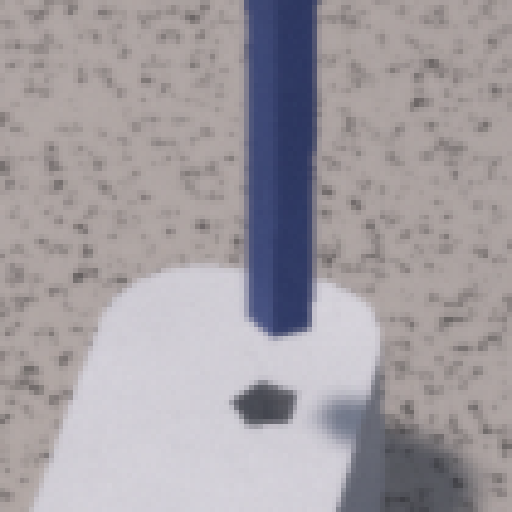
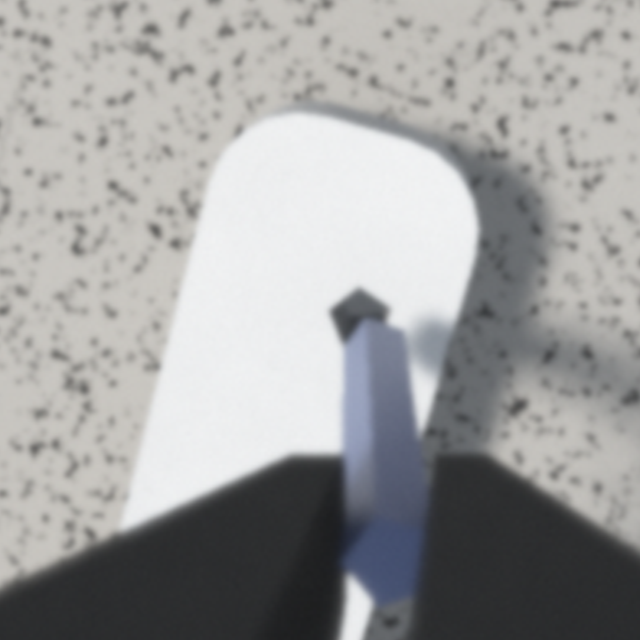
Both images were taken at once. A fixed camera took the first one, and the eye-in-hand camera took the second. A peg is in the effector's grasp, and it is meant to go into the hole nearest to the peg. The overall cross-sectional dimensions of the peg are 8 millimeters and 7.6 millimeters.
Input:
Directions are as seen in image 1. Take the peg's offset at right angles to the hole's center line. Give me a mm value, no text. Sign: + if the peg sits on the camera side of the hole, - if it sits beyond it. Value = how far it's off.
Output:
0.7
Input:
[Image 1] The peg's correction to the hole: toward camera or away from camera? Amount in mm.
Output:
Away from camera, 0.7 mm.
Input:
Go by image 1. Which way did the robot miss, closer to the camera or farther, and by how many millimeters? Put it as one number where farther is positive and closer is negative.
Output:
-0.7 mm
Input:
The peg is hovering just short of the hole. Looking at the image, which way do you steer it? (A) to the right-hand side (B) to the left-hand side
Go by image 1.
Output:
B
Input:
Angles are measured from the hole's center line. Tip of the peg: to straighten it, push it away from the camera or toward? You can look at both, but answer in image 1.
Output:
Toward
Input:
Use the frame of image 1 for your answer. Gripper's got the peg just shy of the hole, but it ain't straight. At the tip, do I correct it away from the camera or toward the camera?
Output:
Toward
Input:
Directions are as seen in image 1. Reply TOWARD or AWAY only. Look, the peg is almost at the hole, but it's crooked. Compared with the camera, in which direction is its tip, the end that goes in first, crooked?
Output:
AWAY
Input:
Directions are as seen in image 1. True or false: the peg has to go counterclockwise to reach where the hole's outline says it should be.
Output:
False.
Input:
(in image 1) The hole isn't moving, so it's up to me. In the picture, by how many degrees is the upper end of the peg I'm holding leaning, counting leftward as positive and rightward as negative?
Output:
-3°
